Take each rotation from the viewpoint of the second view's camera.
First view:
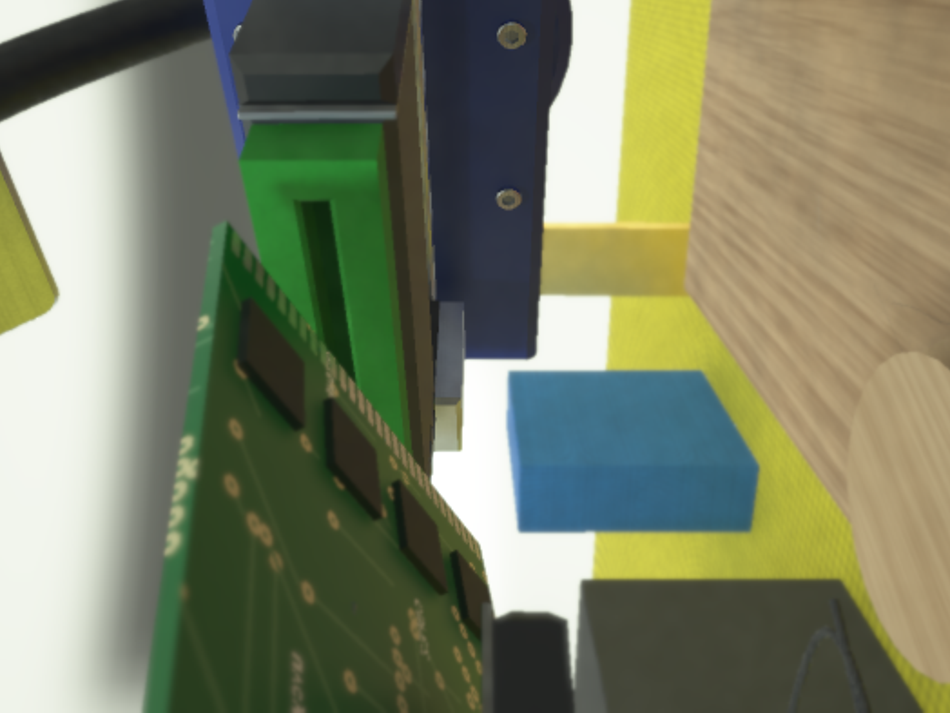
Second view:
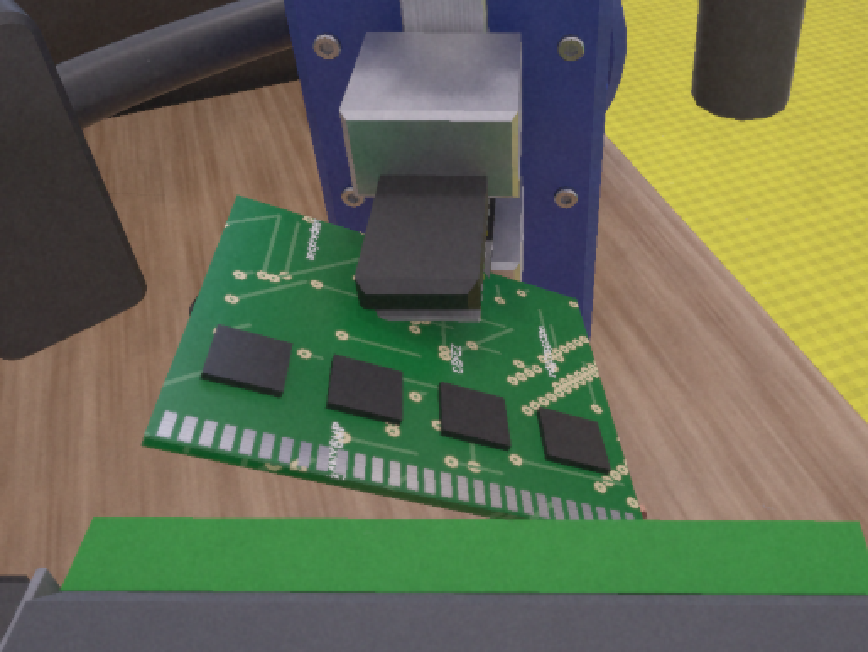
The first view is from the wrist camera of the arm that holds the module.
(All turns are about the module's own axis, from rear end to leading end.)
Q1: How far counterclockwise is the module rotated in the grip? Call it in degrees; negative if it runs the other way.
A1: -25

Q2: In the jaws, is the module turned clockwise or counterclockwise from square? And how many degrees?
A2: clockwise, 25 deg
